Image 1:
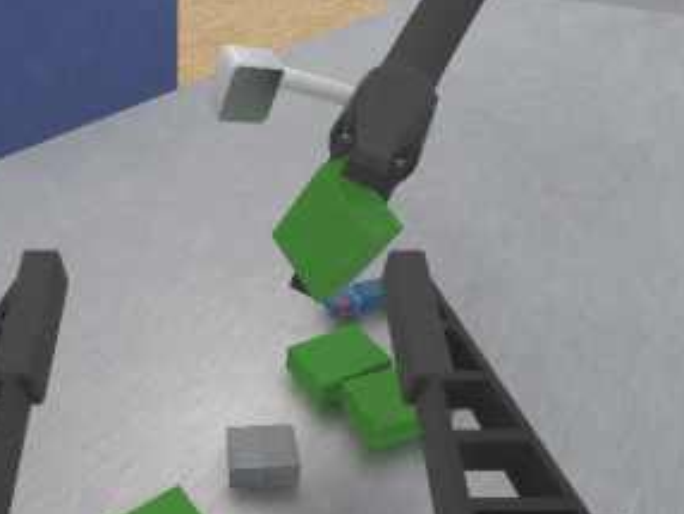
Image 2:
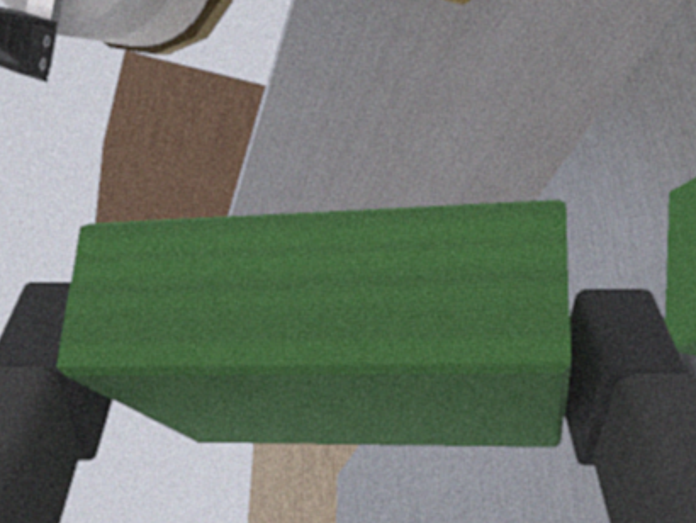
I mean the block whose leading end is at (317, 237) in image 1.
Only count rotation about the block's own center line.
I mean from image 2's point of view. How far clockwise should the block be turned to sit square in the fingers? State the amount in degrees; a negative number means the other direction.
13
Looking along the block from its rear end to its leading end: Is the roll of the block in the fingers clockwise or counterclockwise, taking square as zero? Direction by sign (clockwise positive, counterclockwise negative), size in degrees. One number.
-13
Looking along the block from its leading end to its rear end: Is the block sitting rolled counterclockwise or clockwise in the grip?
Clockwise
